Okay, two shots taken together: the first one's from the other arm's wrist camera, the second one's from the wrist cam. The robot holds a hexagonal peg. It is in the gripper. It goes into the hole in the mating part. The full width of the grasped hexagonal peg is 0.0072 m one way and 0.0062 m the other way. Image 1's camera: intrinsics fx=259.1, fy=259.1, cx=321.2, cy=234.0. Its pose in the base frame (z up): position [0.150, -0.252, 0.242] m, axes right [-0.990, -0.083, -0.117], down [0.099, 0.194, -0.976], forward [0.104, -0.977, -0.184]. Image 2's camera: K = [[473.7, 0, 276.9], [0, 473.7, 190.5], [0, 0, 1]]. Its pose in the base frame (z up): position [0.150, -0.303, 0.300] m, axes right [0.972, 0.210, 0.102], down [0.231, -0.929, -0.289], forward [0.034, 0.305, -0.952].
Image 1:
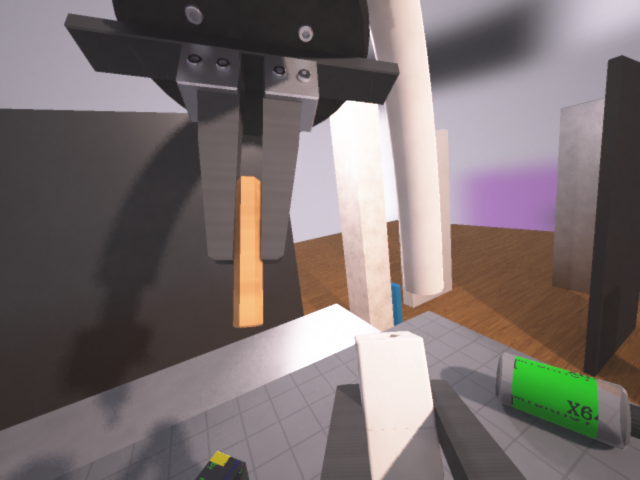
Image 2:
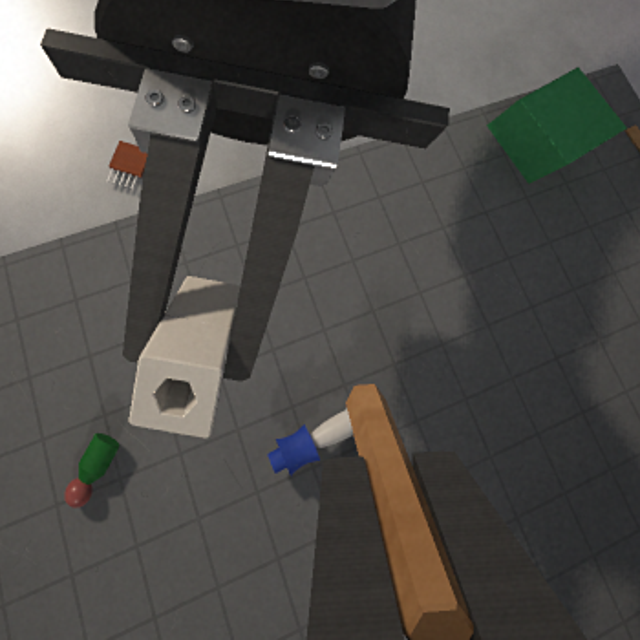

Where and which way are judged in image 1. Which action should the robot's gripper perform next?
Roll the hexagonal peg 16 deg clockwise, as seen from its back end. Shift the hexagonal peg 35.0 mm to the right and 6.4 mm away from the viewer. Then slide it straight in.

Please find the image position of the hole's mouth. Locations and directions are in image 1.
x=384, y=335

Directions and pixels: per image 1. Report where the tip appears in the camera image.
x=248, y=326

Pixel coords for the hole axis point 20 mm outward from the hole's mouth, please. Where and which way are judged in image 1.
x=375, y=262

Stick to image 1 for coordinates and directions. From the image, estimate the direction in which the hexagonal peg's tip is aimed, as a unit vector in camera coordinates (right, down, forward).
[0.07, 0.96, -0.26]

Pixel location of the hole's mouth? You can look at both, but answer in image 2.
x=175, y=398

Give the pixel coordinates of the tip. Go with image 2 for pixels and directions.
x=365, y=399

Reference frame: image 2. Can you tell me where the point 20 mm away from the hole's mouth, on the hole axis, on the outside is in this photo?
x=146, y=474

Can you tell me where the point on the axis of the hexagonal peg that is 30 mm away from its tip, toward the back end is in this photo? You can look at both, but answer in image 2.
x=412, y=547

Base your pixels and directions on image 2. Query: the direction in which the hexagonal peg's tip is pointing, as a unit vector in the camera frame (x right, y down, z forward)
[0.00, -0.14, 0.99]

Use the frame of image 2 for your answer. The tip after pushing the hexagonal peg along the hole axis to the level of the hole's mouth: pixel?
x=360, y=383

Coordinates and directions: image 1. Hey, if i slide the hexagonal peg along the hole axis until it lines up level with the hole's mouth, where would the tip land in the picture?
x=248, y=349
